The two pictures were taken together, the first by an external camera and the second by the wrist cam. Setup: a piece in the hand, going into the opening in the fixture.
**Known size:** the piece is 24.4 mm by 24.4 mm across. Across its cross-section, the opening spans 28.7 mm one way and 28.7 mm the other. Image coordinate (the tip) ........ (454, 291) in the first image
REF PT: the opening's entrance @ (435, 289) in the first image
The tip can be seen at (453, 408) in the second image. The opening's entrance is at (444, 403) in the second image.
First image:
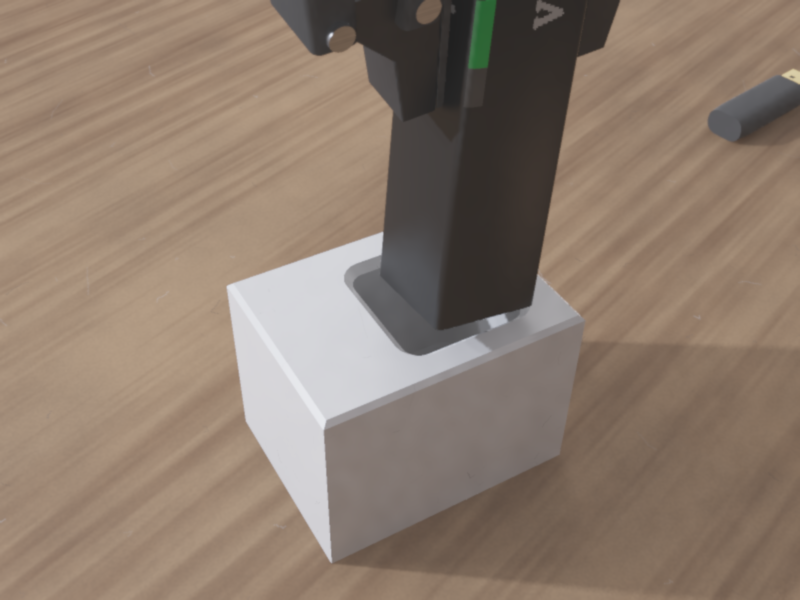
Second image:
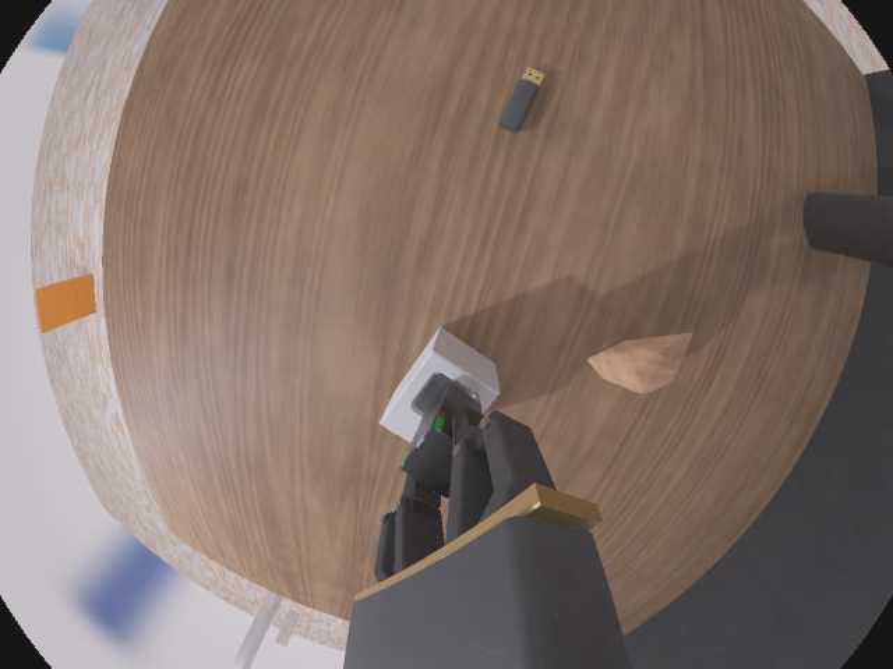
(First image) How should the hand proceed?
Tilt the piece's tail end 3° left and 10° towards the camera, pivoting on its tip. Shift the piece 4.0 mm left and 3.4 mm away from the camera. Then slide it straight in.

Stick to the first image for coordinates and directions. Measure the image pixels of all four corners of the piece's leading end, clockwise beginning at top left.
(380, 275), (469, 255), (531, 306), (437, 331)

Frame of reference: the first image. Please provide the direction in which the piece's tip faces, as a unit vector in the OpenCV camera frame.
[-0.08, 0.84, 0.54]

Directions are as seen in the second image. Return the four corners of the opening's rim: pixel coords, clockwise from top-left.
(438, 371), (479, 398), (451, 431), (411, 407)

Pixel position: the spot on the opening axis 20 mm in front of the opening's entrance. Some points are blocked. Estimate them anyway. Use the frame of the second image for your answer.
(441, 421)

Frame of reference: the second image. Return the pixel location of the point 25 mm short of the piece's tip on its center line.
(449, 425)

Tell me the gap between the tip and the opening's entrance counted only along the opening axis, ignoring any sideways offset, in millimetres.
3.0

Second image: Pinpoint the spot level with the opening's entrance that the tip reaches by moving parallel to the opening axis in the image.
(453, 405)

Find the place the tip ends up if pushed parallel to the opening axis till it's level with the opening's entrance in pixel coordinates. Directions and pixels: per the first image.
(454, 301)

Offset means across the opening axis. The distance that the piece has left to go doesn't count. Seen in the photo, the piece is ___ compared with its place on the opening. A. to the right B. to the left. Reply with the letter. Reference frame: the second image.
A

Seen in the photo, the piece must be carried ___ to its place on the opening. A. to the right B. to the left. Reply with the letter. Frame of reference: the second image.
B

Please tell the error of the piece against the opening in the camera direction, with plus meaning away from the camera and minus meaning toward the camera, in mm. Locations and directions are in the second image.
+1.1 mm

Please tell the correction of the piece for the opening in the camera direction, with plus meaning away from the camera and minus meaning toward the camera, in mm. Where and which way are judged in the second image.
-1.1 mm
